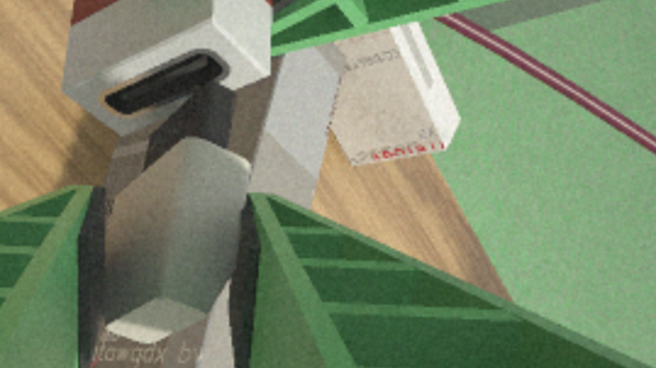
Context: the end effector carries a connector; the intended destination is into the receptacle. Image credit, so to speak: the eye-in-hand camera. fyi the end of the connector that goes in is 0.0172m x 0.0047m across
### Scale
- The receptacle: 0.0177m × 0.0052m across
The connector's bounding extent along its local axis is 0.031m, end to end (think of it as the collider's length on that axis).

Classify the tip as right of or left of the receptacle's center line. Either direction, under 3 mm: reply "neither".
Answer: Right
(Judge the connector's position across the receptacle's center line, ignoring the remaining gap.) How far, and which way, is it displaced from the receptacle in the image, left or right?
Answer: 4.2 mm right
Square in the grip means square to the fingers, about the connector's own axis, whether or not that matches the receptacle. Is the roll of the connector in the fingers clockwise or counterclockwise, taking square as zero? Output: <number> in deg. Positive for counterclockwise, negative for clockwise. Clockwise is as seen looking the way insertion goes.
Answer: -28.9
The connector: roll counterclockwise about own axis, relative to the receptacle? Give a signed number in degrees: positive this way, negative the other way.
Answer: +22.2
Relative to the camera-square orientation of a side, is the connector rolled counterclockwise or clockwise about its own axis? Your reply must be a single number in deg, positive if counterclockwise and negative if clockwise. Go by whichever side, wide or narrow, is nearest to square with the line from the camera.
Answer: -25.4
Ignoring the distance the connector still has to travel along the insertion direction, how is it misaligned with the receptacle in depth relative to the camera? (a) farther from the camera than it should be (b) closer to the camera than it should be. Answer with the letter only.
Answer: a
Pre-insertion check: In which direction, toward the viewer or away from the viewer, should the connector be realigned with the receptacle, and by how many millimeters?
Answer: Toward the viewer, 4.5 mm
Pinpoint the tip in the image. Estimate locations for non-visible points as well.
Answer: (190,115)
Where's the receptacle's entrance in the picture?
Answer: (161,85)
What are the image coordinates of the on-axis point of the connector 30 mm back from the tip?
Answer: (155,315)
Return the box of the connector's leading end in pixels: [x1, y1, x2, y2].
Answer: [146, 77, 240, 149]
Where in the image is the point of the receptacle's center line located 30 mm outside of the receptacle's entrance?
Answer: (143,291)
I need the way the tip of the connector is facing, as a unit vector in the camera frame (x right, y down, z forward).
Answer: [0.17, -0.90, 0.40]
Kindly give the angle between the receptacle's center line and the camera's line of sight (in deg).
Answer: 52.6°
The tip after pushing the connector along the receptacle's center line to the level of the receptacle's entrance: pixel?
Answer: (191,108)
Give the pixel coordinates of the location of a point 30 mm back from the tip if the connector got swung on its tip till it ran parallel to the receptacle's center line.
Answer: (176,318)
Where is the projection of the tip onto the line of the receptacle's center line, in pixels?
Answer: (161,93)
